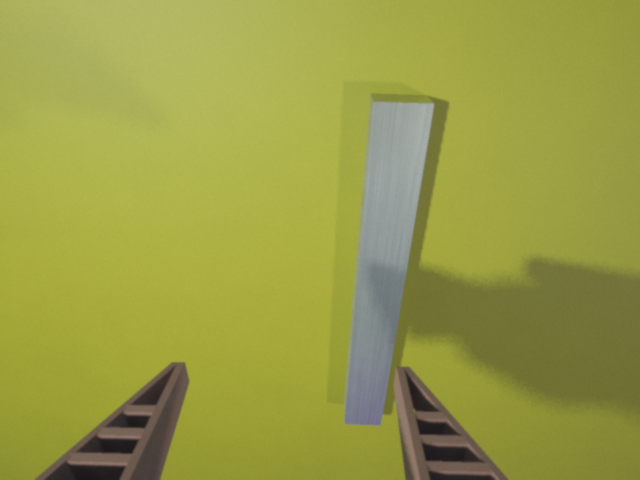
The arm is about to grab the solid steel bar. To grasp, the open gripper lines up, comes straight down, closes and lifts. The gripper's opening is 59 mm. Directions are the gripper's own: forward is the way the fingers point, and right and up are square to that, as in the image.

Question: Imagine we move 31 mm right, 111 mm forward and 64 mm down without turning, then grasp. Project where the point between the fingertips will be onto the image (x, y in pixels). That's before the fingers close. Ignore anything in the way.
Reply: (362, 298)

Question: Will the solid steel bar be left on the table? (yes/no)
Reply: no
